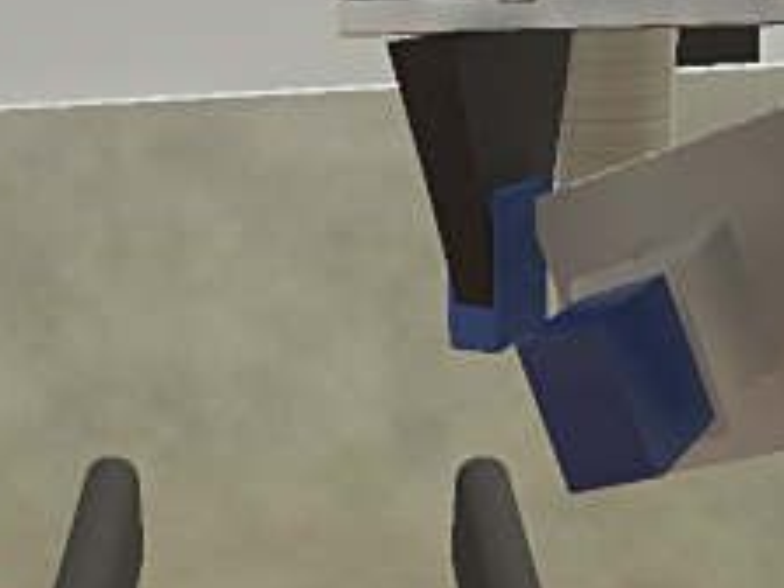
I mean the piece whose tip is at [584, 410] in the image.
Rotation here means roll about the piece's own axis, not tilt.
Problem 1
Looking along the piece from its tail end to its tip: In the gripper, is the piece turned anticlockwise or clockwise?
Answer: clockwise
